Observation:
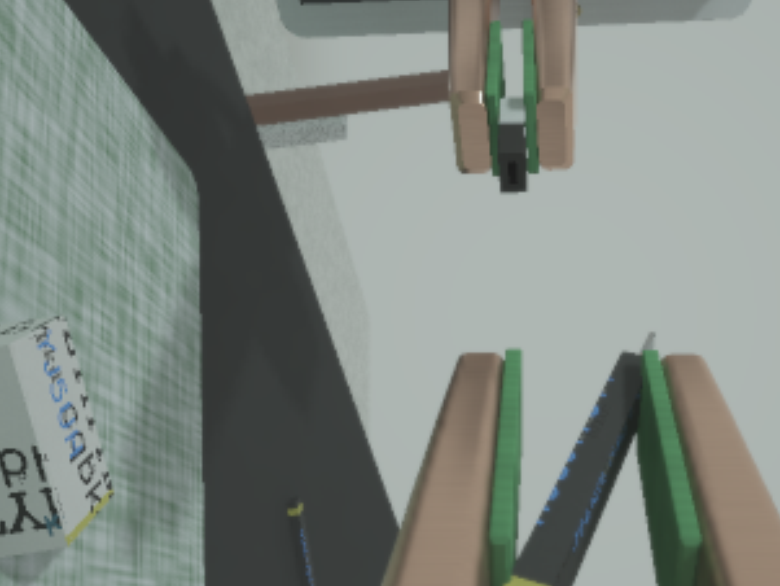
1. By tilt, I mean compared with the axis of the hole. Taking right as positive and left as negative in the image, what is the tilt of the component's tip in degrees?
20°

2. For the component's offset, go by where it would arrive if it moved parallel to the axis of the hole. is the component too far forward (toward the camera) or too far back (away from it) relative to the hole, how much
too far back, 18 mm

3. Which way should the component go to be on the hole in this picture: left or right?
left

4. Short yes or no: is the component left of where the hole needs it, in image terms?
No

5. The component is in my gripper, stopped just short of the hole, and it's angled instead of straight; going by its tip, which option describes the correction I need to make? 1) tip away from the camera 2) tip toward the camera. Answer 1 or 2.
2

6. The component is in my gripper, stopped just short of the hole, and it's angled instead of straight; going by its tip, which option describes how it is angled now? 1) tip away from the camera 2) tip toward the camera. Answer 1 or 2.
1
